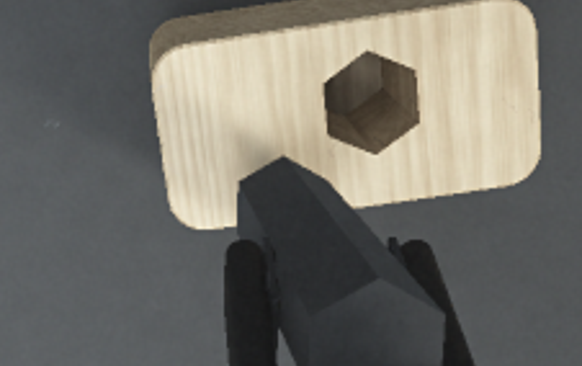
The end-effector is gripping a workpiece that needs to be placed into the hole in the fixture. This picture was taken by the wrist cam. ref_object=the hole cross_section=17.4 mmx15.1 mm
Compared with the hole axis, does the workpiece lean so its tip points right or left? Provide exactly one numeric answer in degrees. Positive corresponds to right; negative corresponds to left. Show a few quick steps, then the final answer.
Tip at (282, 206)
50 mm back along its center line: (344, 303)
If it were straight, that would be at (331, 323)
The difference has a component of 11.8 px right
At about 8.37 px/mm, that's 11.8 / 8.37 = 1.4 mm
Its tail end leans asin(1.4 / 50) = 2° that way, so its tip points left
=> -2

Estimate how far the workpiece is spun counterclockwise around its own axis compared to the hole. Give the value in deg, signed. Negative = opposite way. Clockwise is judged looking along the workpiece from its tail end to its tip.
-8

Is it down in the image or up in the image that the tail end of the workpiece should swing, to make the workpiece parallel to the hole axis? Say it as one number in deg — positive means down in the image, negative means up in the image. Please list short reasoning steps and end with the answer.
Tip at (282, 206)
50 mm back along its center line: (344, 303)
If it were straight, that would be at (331, 323)
The difference has a component of 19.1 px up in the image
At about 7.85 px/mm, that's 19.1 / 7.85 = 2.4 mm
Its tail end leans asin(2.4 / 50) = 3° that way, so its tip points down in the image
=> 3

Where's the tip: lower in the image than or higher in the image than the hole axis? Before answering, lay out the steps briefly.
Tip at (282, 206), hole at (371, 103)
Gap along the axis ≈ 8.7 mm
Pushed straight in, it lands at (276, 191)
Its miss has a component of 88.1 px down in the image
Scale that way ≈ 5.99 px/mm
Offset = 88.1 / 5.99 = 14.7 mm
=> Lower

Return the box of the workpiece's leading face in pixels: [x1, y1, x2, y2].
[236, 158, 327, 253]

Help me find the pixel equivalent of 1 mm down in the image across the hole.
6.1

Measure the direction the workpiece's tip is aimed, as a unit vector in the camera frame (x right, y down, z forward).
[-0.05, -0.28, 0.96]

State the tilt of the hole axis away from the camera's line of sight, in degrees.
16 deg

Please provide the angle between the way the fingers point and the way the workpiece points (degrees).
16 deg
